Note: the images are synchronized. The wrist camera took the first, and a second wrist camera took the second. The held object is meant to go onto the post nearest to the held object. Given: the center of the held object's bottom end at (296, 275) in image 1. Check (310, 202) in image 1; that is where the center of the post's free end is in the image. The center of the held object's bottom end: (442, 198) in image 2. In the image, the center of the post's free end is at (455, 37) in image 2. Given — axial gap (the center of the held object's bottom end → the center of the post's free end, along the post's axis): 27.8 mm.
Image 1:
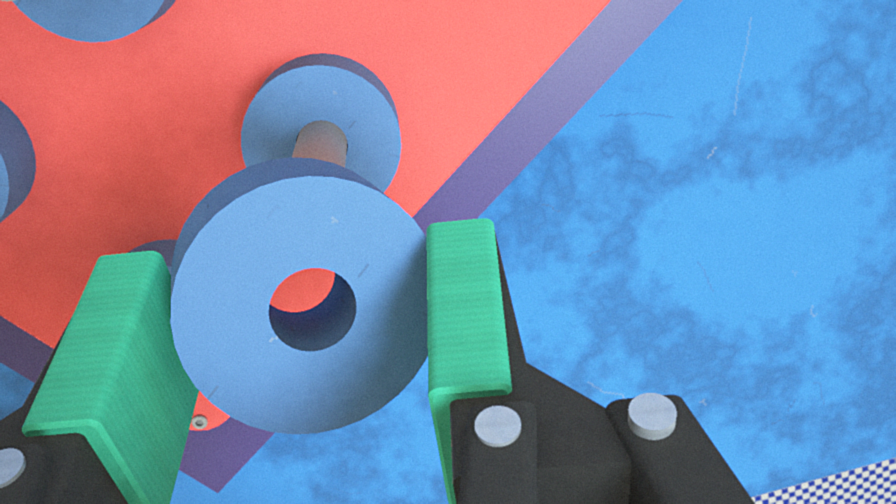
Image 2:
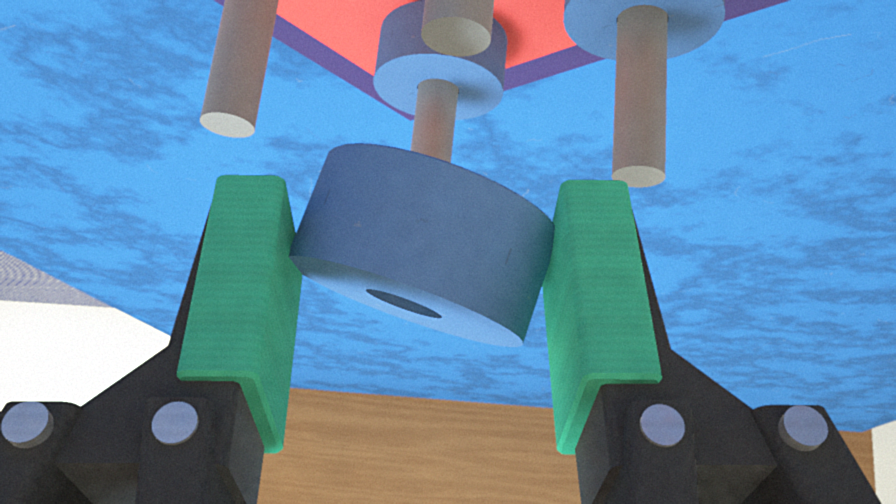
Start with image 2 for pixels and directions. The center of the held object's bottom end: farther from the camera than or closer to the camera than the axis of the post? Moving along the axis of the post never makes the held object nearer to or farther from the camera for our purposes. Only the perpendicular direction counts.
Closer
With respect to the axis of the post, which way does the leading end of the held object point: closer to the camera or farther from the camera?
Closer
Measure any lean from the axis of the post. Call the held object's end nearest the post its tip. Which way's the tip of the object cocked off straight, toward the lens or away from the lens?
Toward
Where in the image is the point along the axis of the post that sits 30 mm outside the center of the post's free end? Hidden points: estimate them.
(436, 216)
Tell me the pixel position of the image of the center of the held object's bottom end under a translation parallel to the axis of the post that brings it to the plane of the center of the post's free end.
(459, 32)
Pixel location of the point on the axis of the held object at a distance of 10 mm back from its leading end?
(418, 262)
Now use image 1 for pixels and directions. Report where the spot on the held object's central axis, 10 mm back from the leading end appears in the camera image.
(306, 295)
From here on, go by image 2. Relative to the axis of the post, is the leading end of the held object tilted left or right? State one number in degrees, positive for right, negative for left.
13
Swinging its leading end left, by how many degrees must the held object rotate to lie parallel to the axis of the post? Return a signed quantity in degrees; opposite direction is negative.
13
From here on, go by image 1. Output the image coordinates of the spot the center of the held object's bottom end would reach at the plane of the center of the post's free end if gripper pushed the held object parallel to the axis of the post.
(308, 210)
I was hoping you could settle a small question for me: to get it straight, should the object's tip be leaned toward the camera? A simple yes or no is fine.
Yes
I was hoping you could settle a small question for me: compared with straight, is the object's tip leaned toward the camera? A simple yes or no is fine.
No
